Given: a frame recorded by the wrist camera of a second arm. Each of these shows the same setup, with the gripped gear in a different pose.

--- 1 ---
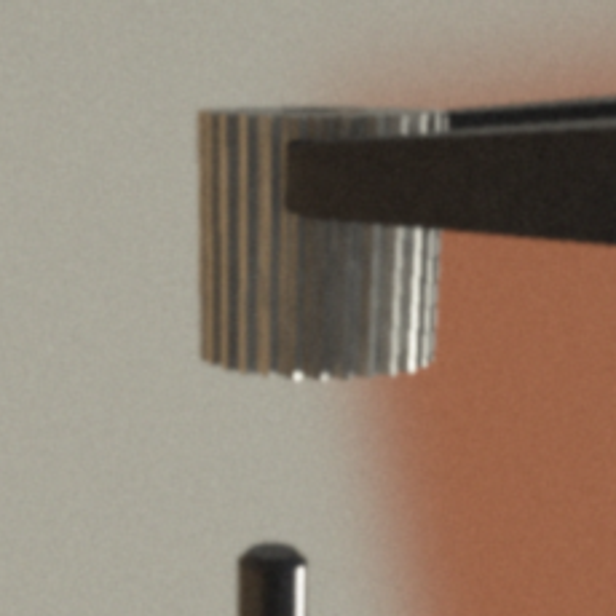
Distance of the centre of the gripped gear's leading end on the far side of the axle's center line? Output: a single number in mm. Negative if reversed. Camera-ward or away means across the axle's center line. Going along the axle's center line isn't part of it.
2.2

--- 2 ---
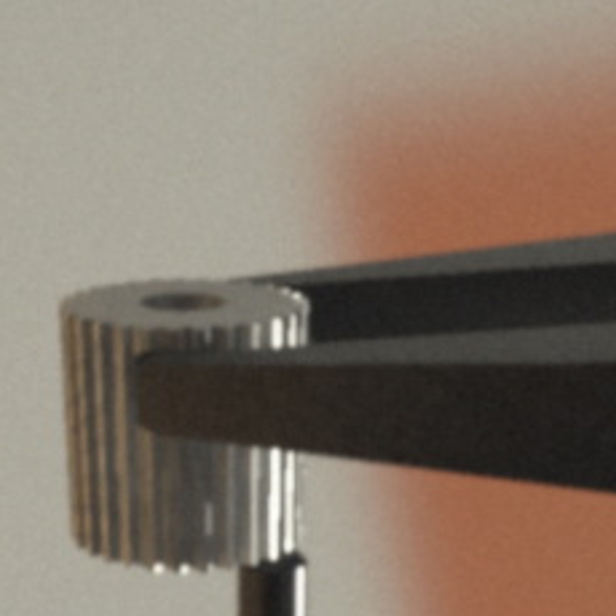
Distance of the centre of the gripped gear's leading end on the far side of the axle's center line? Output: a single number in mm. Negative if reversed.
-3.0

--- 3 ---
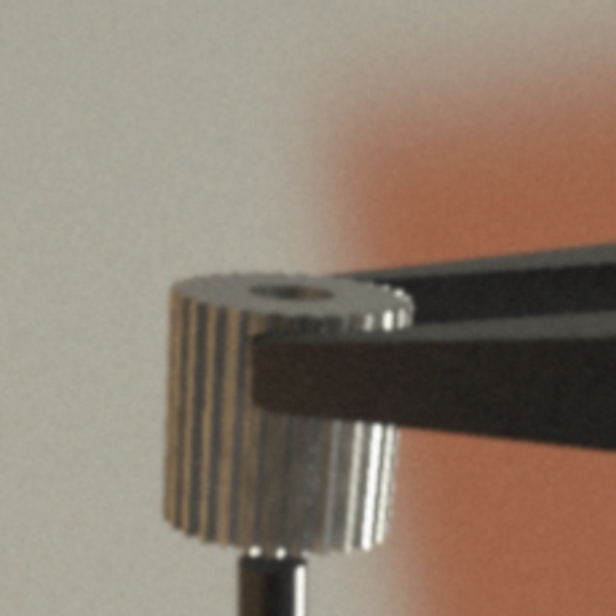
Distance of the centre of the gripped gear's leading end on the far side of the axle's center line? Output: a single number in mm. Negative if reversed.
-0.4

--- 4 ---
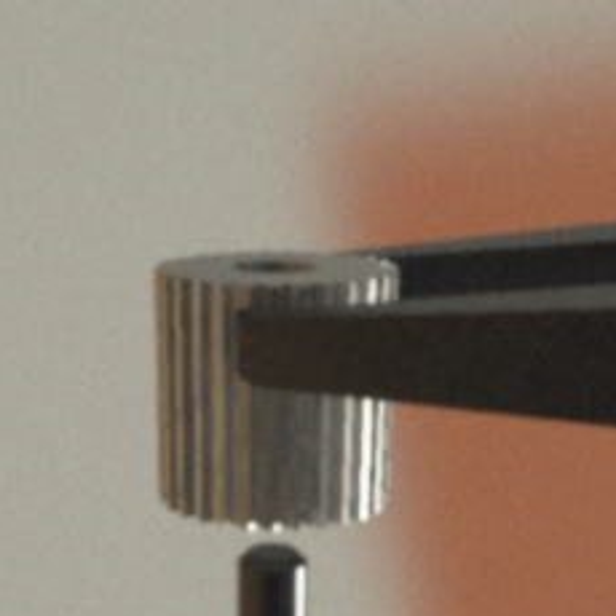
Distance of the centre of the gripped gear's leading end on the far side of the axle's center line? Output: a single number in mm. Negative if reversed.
0.0
